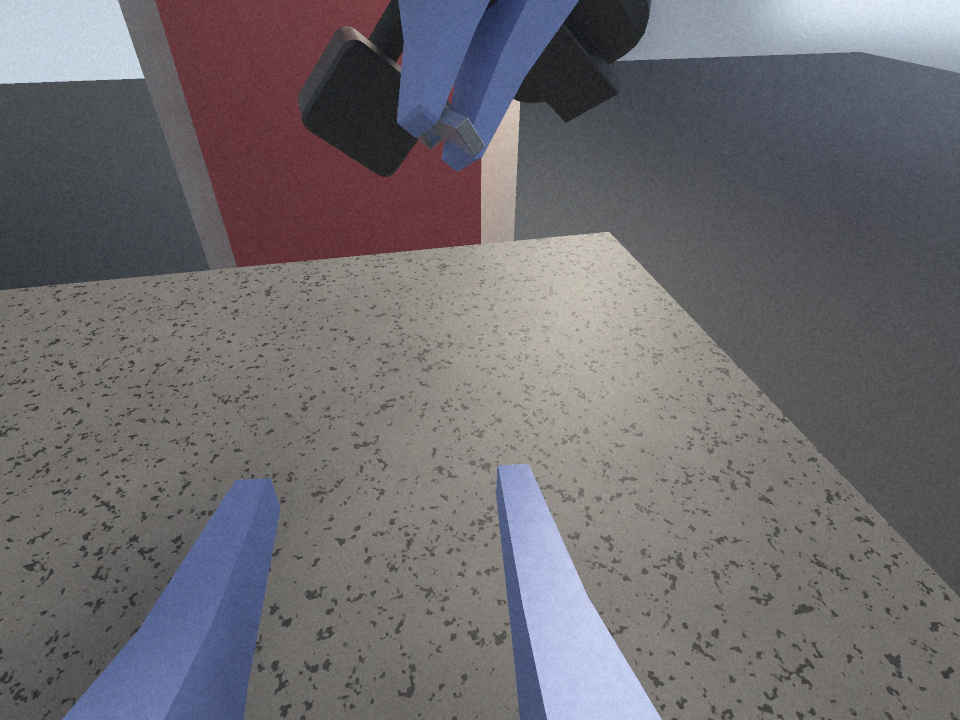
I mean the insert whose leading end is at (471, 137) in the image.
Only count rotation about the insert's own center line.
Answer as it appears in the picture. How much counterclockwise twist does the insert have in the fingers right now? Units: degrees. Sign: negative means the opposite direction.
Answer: -15
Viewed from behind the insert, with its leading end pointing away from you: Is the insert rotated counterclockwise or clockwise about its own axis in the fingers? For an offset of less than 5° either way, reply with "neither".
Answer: Counterclockwise
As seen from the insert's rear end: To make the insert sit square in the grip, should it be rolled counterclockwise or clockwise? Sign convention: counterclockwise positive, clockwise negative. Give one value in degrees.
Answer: -15
